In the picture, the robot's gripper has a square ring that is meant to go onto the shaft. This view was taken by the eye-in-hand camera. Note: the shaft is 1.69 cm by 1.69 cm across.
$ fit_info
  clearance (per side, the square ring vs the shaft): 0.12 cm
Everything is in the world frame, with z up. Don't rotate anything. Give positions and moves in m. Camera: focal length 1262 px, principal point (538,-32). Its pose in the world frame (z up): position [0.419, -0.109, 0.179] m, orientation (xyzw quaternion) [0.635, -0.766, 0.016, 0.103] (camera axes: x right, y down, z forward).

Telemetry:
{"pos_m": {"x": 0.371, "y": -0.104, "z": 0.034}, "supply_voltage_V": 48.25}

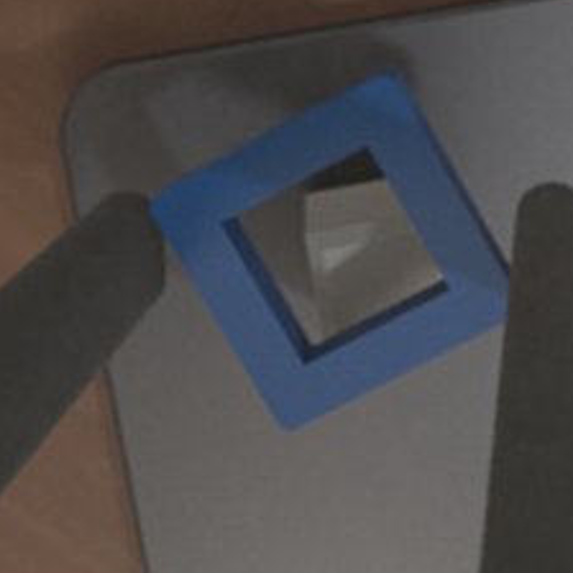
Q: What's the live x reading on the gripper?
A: 0.371
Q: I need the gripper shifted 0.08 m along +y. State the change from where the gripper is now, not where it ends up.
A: {"x": 0.000, "y": 0.080, "z": 0.000}
